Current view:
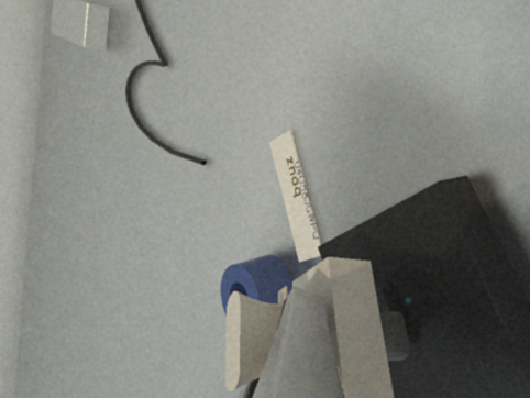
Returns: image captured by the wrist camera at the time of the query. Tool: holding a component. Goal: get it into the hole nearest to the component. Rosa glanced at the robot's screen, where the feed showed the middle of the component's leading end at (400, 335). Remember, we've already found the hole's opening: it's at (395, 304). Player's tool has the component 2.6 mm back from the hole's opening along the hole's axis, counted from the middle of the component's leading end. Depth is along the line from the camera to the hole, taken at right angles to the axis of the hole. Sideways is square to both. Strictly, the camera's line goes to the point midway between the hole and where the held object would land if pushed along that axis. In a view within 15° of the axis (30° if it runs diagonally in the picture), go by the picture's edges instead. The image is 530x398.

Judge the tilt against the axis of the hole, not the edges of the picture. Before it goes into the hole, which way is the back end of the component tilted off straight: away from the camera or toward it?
The back end is tilted 2.5° away from the camera.

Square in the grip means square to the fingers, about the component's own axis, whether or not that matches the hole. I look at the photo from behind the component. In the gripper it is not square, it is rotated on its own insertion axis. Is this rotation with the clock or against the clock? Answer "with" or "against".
with

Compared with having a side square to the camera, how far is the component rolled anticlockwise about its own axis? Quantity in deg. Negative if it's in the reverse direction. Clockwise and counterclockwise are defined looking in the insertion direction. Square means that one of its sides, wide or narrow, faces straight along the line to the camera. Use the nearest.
+13.8

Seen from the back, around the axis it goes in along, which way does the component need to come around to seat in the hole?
Clockwise

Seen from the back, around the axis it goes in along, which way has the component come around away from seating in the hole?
Counterclockwise

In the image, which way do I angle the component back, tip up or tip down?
Tip up
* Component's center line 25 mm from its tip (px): (339, 336)
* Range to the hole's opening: 16.5 cm
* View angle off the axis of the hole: 41.6°
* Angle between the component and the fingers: 63.7°
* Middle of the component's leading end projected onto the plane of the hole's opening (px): (405, 332)
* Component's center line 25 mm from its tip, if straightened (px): (350, 367)
